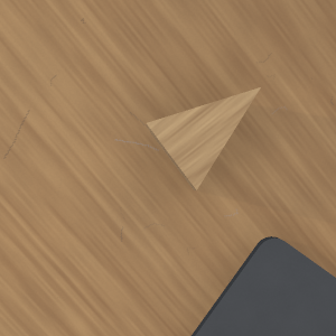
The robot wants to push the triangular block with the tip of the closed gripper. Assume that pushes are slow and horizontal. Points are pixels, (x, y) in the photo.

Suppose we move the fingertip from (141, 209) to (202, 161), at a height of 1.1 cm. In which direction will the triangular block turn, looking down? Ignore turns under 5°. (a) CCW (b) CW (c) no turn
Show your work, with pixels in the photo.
In the photo, it goes mostly right.
The center of mass is at (199, 138).
The push's line passes below the center of mass.
Pushing right, below the center of mass, turns it counterclockwise.
Answer: a
